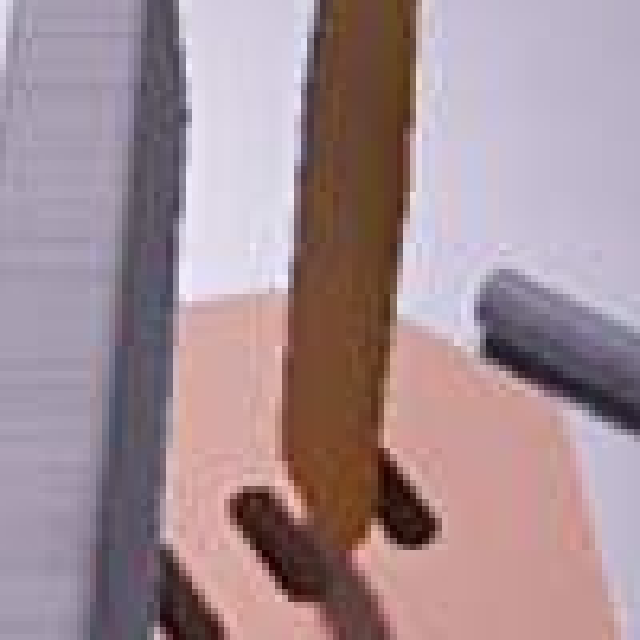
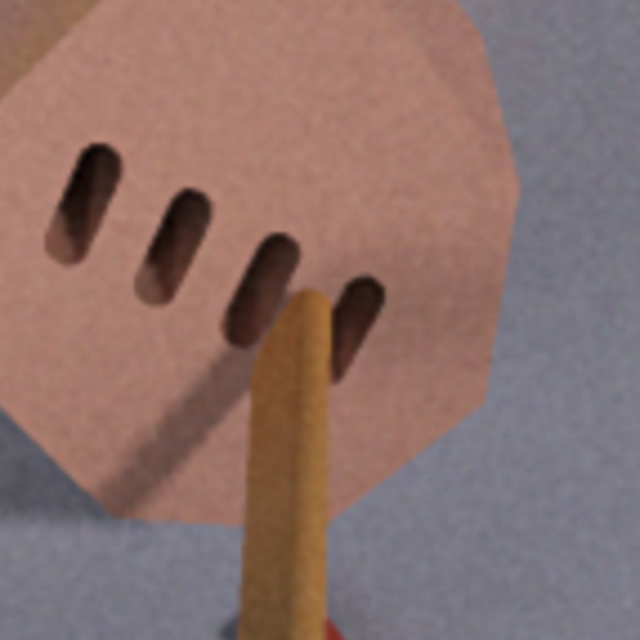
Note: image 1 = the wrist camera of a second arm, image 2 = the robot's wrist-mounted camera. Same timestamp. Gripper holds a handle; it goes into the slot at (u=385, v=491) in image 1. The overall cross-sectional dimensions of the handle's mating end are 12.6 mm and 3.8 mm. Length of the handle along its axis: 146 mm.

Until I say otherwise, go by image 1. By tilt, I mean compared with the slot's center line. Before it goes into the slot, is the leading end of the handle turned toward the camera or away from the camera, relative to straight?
away
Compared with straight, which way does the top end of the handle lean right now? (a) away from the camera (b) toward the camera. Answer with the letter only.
b
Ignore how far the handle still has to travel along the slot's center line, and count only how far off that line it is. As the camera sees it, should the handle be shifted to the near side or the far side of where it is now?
the far side
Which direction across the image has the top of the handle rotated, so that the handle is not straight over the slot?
Right
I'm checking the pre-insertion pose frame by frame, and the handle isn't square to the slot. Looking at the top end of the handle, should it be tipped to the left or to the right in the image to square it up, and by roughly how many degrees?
To the left, about 4°
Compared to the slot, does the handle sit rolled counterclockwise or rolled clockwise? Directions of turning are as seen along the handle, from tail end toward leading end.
Clockwise
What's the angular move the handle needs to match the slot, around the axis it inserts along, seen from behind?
4 degrees counterclockwise
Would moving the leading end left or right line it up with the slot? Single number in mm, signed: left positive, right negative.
-5.5
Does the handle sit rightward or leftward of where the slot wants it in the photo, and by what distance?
Leftward, 5.5 mm
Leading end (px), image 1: (320, 512)
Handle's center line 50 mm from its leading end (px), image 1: (353, 164)
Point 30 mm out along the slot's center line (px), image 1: (380, 267)
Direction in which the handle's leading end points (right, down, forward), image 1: [-0.08, 0.58, 0.81]
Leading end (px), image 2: (291, 317)
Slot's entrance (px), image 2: (344, 332)
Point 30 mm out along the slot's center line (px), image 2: (357, 469)
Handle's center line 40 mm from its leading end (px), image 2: (283, 550)
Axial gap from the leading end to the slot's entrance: 2.1 mm
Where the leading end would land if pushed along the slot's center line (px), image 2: (291, 309)
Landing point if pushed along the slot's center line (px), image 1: (321, 526)
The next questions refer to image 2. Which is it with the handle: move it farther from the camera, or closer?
Move it farther from the camera, 3.2 mm.
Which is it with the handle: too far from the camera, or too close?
Too close to the camera, 3.2 mm.
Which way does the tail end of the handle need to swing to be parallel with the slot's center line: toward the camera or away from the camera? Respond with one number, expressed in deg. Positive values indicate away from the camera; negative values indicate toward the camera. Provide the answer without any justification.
-6
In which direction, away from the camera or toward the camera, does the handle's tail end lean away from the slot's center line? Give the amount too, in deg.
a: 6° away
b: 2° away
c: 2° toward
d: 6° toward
a
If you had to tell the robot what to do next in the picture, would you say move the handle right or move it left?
I'd say move it right.
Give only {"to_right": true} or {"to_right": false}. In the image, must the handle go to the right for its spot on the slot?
{"to_right": true}
